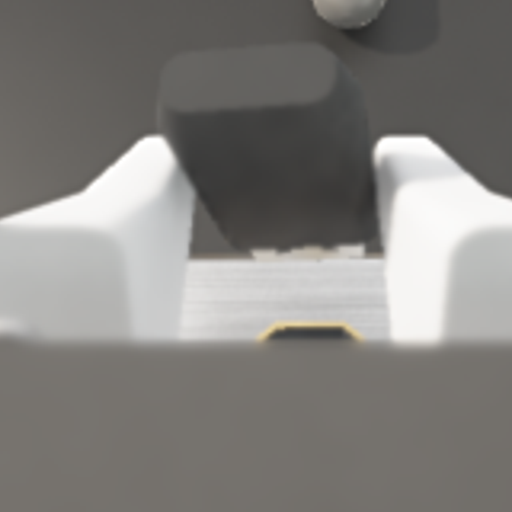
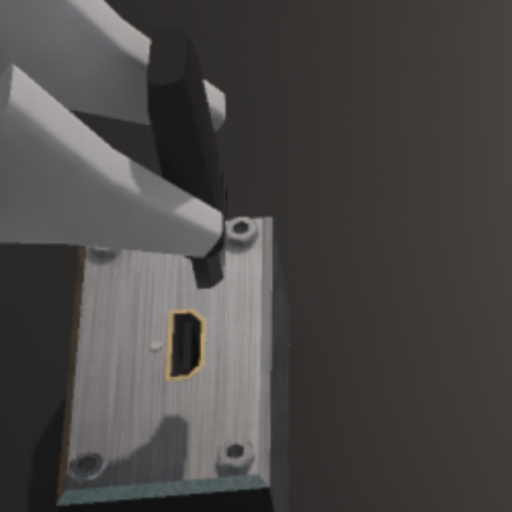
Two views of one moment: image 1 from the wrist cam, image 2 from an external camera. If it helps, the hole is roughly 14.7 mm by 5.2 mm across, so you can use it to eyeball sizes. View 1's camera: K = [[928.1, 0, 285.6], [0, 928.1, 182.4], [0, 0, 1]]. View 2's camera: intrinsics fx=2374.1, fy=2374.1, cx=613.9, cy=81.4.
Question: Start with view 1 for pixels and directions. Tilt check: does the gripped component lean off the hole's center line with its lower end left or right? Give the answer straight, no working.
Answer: right

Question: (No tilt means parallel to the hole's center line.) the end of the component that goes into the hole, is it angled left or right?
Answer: right

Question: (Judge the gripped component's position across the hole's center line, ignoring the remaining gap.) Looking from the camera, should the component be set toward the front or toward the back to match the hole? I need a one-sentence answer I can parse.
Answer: It should be set toward the front.

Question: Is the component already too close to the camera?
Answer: No

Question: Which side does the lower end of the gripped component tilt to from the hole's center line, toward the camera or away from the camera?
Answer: away

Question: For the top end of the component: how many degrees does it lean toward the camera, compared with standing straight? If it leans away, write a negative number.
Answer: +1.6°
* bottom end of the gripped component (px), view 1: (310, 244)
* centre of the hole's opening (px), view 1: (310, 343)
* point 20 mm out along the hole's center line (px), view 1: (308, 304)
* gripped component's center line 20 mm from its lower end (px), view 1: (288, 187)
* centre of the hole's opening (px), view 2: (186, 343)
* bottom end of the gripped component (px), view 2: (212, 261)
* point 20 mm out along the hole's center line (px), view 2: (170, 271)
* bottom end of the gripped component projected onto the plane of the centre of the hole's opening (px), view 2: (228, 341)
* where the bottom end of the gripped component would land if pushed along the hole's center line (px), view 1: (311, 295)

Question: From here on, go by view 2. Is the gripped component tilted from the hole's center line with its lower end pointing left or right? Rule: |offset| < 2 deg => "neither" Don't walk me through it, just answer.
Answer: neither

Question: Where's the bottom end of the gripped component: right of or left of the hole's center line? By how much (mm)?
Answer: right, 7.5 mm

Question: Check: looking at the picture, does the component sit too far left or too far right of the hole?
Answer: Too far right
